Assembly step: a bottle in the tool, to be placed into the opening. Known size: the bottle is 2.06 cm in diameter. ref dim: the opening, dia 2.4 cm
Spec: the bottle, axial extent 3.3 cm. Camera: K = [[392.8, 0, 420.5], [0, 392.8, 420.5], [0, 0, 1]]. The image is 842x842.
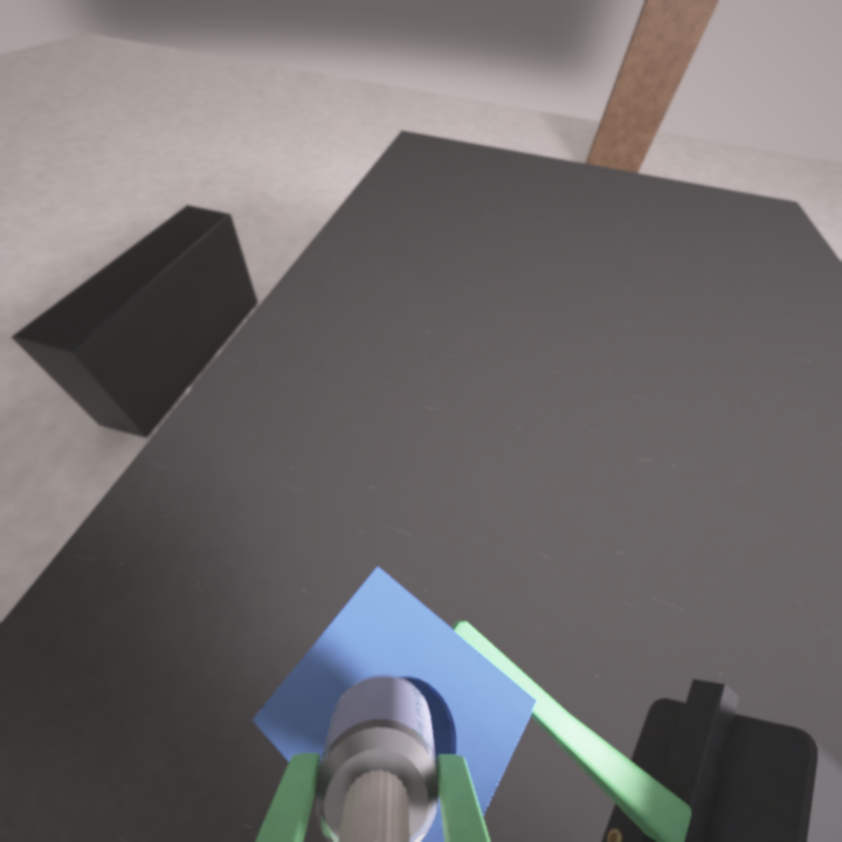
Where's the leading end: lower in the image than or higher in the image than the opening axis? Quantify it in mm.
Higher, 3.8 mm
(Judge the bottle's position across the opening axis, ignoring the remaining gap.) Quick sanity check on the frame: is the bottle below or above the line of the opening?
Above
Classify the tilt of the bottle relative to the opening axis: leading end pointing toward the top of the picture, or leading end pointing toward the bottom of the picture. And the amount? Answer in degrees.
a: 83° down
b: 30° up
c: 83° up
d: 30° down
b
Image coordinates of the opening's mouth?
(402, 740)
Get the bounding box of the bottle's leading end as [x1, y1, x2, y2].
[342, 678, 420, 761]
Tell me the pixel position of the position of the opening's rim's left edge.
(348, 740)
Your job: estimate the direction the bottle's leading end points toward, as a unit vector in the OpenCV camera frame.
[-0.06, 0.10, 0.99]
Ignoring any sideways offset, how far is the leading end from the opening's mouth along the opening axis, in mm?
Unclear when looking along the axis: roughly 0 to 11 mm. A side view would settle it.
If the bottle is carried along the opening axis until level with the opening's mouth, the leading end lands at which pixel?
(381, 718)
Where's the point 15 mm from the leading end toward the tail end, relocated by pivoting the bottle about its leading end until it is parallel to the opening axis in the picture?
(380, 722)
